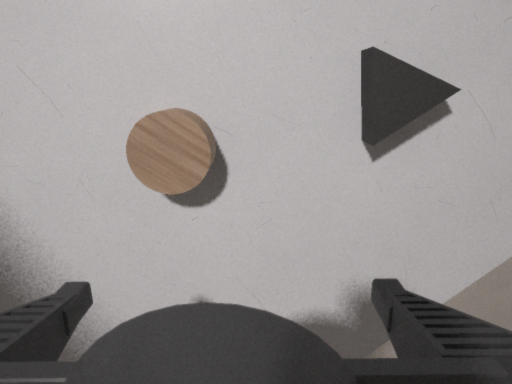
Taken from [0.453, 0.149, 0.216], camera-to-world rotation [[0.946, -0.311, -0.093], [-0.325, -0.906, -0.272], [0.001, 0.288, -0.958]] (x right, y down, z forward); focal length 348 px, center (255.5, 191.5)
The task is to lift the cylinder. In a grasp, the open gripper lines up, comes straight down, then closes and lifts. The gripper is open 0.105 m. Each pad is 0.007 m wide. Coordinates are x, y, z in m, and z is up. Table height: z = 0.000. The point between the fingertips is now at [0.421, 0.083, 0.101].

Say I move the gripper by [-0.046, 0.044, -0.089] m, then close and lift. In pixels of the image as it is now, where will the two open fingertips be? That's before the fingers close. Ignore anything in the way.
[56, 169] and [232, 167]

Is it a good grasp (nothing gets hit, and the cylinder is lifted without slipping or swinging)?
Yes.
